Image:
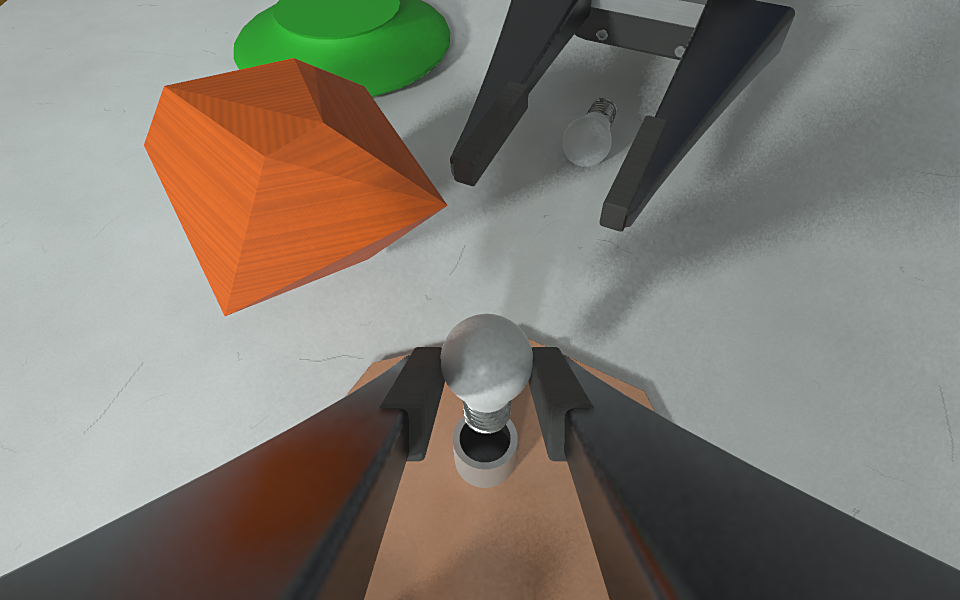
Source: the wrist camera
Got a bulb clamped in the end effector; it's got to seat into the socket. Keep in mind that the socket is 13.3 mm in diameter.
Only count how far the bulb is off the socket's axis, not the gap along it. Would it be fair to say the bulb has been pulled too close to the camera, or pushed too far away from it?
pushed
